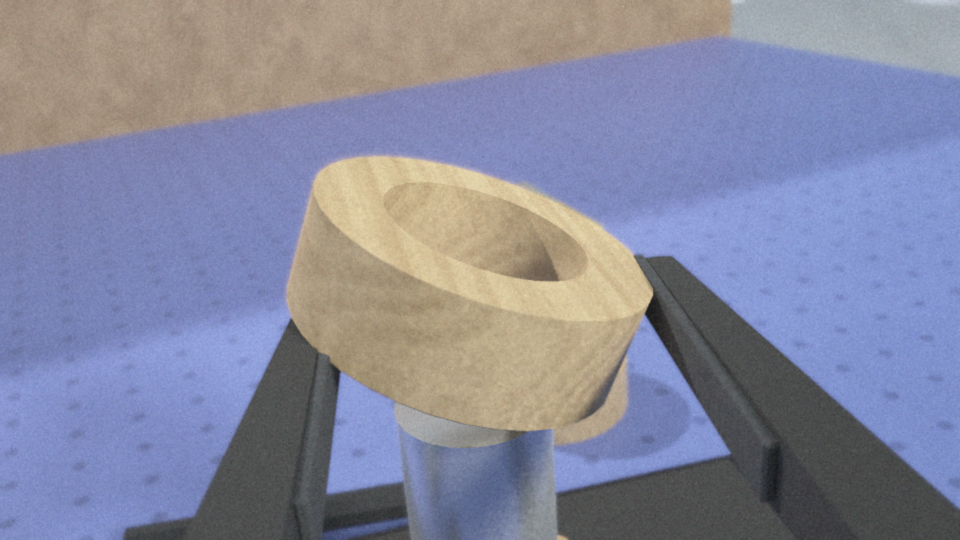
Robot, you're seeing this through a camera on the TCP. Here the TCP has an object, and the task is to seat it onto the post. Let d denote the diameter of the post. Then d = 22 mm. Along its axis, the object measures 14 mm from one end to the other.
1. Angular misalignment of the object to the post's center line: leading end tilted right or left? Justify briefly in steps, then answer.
Leading end at (452, 328)
10 mm back along its center line: (476, 259)
If it were straight, that would be at (445, 256)
The difference has a component of 30.2 px right
At about 8.1 px/mm, that's 30.2 / 8.1 = 3.7 mm
Its tail end leans asin(3.7 / 10) = 22° that way, so its leading end points left
So: left
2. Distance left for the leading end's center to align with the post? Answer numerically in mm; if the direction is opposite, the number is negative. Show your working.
Leading end at (452, 328), post at (472, 401)
Gap along the axis ≈ 14.3 mm
Pushed straight on, it lands at (461, 422)
Its miss has a component of 13.1 px left
Scale that way ≈ 7.29 px/mm
Offset = 13.1 / 7.29 = 1.8 mm
So: -1.8
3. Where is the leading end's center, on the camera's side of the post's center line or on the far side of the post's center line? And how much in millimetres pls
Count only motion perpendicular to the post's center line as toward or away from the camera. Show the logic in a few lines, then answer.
Leading end at (452, 328), post at (472, 401)
Gap along the axis ≈ 14.3 mm
Pushed straight on, it lands at (461, 422)
Its miss has a component of 19.9 px towards the camera
Scale that way ≈ 4.0 px/mm
Offset = 19.9 / 4.0 = 5.0 mm
So: camera's side, 5.0 mm
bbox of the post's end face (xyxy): [394, 361, 551, 447]
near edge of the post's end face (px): (477, 447)
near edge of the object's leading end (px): (458, 424)
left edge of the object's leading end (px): (287, 286)
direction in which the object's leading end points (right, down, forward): [-0.31, 0.87, 0.38]
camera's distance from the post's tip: 12.3 cm
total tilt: 22°
